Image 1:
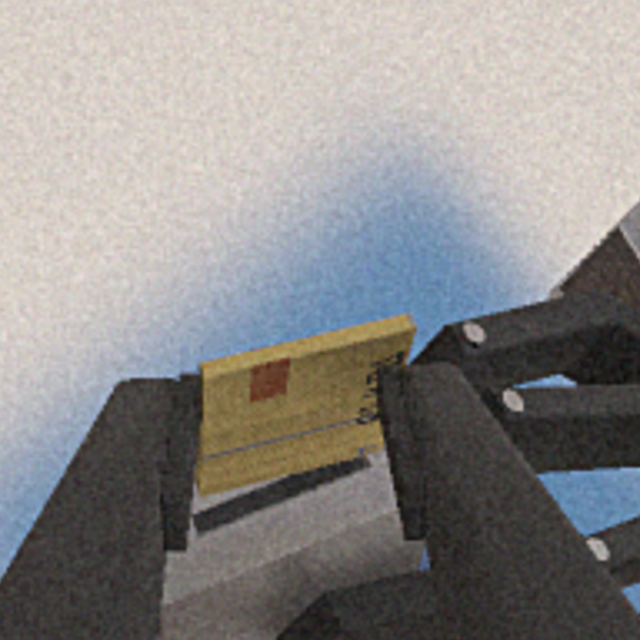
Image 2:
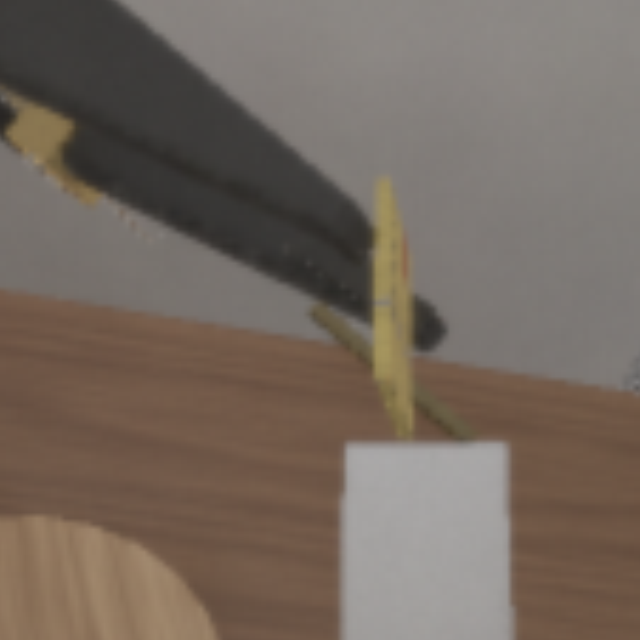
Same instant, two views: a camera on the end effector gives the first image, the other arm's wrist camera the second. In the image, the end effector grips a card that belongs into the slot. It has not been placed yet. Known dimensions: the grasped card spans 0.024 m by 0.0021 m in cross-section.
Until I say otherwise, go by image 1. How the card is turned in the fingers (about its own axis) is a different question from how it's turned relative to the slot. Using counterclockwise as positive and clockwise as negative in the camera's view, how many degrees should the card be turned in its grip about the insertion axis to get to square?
-15°

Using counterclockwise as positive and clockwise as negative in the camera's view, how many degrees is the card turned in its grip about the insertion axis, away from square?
+15°

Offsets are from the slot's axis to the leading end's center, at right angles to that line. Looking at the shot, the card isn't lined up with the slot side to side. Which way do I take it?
Left

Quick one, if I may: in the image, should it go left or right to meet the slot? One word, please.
left

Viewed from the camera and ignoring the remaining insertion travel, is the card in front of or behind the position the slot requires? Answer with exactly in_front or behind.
in_front

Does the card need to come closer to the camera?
No.

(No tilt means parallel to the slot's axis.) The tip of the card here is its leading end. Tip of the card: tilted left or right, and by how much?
Left by 3°

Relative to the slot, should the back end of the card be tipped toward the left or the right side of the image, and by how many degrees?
Toward the left side, 3 degrees

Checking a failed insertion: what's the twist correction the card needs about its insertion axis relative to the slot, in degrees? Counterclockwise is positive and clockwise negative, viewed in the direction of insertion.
7°

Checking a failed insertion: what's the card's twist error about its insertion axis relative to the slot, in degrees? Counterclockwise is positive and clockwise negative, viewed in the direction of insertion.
-7°
